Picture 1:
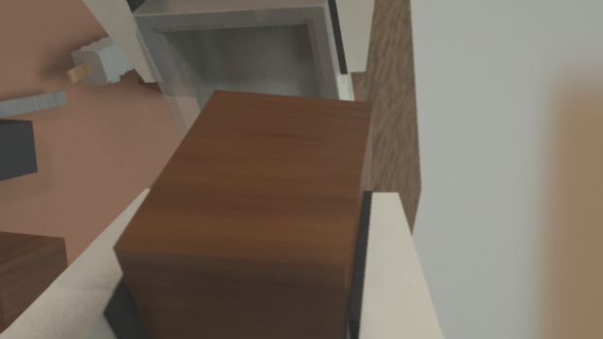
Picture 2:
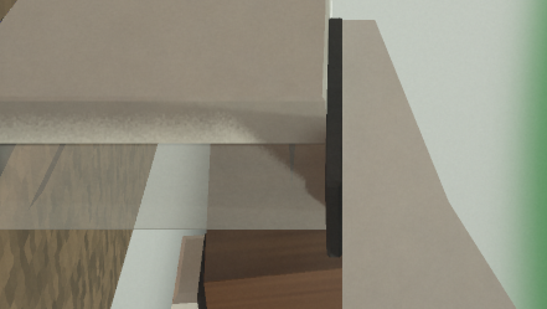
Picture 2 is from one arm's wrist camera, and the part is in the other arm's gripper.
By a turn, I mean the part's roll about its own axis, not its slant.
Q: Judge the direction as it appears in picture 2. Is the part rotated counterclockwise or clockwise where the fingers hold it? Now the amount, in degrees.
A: Counterclockwise, 3 degrees
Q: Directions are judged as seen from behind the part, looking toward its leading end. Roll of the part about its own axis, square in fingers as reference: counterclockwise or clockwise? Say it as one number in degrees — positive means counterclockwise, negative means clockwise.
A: -3
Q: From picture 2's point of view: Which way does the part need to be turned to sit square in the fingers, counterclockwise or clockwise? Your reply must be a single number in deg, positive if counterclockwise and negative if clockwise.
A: -3
